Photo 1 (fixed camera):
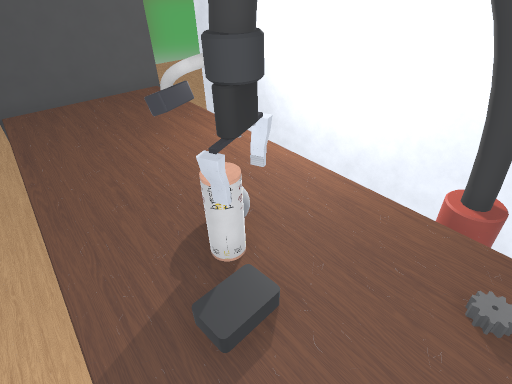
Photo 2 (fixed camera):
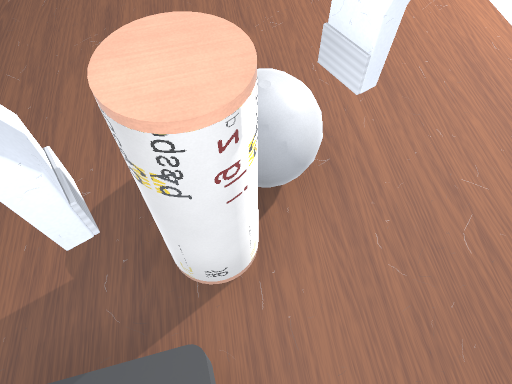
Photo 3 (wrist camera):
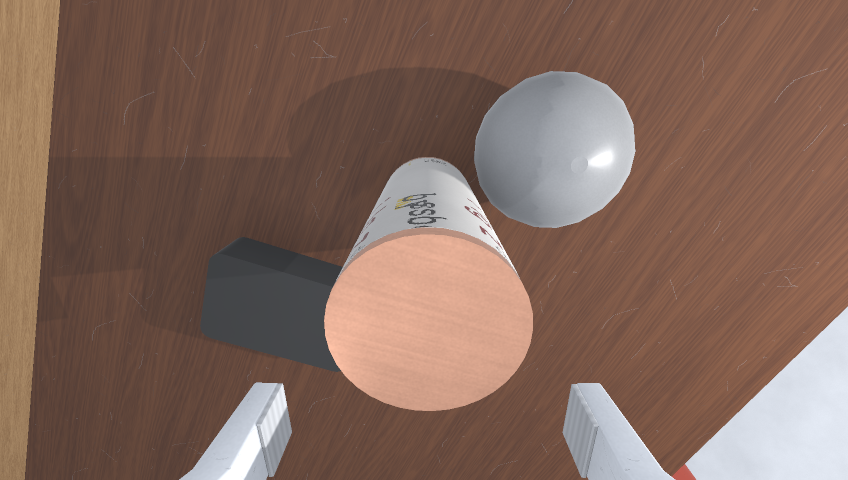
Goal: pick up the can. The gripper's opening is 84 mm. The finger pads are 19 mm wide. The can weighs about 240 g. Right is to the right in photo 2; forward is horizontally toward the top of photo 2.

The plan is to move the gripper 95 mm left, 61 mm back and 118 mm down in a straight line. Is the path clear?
No.
